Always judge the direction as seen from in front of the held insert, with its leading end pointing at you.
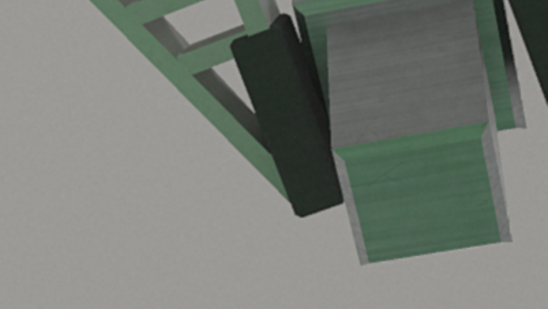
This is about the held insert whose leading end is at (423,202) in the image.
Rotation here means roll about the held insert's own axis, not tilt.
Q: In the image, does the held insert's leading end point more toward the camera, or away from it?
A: Toward
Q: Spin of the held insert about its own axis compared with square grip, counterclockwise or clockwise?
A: Clockwise
